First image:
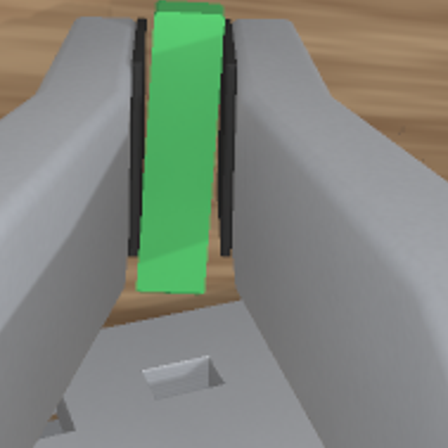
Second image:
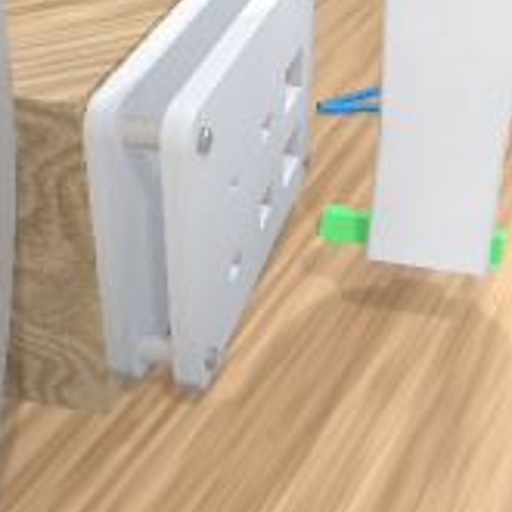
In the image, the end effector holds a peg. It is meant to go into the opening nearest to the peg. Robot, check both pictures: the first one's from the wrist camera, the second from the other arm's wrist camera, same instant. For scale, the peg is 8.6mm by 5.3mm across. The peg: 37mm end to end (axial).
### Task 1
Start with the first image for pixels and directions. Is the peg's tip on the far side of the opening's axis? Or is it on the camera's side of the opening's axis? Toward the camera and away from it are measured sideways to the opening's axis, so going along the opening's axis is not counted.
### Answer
Far side
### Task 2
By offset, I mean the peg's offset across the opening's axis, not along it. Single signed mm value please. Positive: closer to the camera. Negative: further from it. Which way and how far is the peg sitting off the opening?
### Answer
-1.9
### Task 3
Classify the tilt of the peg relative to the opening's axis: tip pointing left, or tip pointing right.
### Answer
Left
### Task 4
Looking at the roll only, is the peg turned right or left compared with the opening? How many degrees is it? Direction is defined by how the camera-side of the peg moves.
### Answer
Left, 19°
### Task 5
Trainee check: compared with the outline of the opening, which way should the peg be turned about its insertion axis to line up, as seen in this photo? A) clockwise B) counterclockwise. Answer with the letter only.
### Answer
B
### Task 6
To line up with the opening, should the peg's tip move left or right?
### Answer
Right
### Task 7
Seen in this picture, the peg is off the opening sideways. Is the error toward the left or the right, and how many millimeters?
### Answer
Toward the left, 2.0 mm
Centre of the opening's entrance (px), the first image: (183, 377)
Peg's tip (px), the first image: (170, 284)
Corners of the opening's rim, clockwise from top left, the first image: (142, 371), (208, 356), (225, 383), (156, 399)
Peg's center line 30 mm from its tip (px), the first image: (186, 60)
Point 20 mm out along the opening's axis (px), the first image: (187, 231)
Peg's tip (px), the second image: (322, 220)
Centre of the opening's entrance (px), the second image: (266, 205)
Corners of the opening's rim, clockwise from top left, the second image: (271, 181), (271, 206), (260, 228), (260, 203)
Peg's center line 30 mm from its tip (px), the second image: (467, 241)
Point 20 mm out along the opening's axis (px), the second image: (362, 218)
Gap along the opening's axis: 11.7 mm
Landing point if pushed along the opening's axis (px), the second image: (267, 212)
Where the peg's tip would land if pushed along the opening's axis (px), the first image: (168, 367)
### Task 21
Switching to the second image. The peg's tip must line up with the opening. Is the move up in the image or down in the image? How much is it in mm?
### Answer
Up, 1.4 mm
